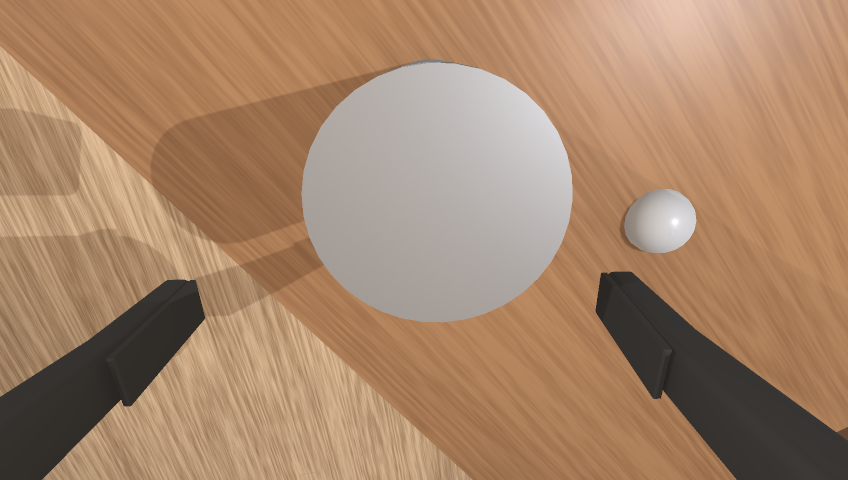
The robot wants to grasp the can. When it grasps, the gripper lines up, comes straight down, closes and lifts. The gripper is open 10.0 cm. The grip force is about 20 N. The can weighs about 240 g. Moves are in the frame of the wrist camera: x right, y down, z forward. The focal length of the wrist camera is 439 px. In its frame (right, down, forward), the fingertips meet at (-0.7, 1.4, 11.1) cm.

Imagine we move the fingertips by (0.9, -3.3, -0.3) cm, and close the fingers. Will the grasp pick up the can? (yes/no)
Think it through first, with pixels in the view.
Open fingertips: (229, 165) and (638, 156)
Their height above the table: 10.9 cm
Way in: clear.
The fingers overlap it by 2.5 cm from their tips.
Width at the pads: 5.2 cm
Once gripped, the pads press on it head-on.
Weight: about 240 g
Center of mass: (432, 145), 0.4 cm horizontally from the middle of where it's gripped
The pads can hold that.
Answer: yes
